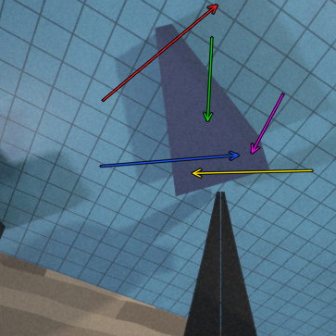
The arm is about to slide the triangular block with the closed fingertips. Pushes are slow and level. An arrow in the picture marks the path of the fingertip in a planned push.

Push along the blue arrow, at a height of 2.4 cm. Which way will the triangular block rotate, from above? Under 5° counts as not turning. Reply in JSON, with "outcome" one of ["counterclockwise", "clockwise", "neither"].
{"outcome": "counterclockwise"}
